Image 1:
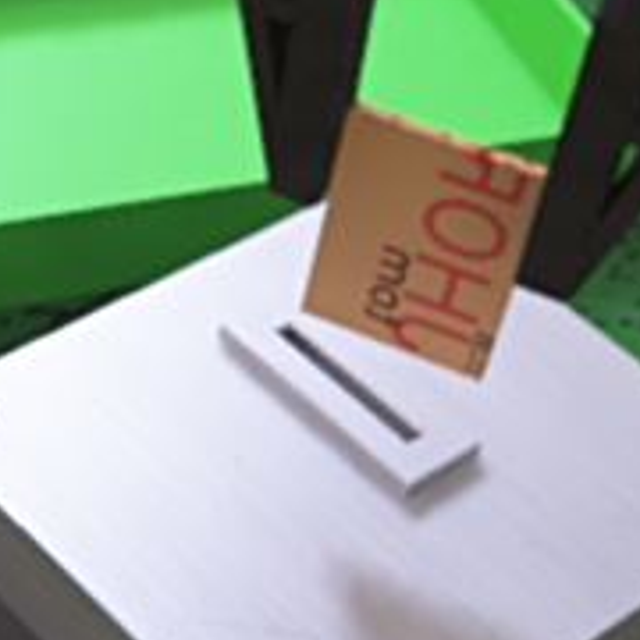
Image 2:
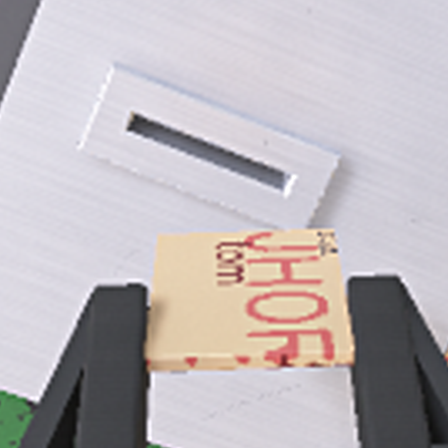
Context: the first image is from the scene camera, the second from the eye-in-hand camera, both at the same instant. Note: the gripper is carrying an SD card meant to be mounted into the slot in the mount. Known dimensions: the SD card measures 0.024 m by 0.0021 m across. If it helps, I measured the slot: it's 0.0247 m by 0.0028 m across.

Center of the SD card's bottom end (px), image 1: [391, 342]
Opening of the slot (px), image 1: [349, 381]
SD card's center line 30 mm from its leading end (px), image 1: [447, 152]
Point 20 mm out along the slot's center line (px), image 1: [381, 266]
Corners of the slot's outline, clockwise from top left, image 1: [277, 330], [292, 322], [423, 433], [409, 441]
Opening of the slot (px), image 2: [210, 154]
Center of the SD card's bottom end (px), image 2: [245, 237]
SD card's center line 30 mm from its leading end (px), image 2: [249, 352]
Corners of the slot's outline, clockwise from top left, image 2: [133, 114], [292, 176], [284, 193], [126, 131]
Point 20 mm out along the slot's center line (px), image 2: [208, 214]
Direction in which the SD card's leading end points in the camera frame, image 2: [-0.03, -0.35, 0.94]
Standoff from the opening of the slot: 14.5 mm
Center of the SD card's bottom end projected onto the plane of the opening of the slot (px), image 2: [244, 193]
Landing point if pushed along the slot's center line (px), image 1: [367, 424]
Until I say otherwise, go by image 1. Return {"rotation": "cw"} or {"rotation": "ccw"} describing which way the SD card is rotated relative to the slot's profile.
{"rotation": "ccw"}
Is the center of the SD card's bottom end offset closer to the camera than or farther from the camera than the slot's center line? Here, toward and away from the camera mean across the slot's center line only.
Closer
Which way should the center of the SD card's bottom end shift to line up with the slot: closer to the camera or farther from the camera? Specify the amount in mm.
Farther, 7.0 mm
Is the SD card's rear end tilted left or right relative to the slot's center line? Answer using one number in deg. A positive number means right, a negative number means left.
0
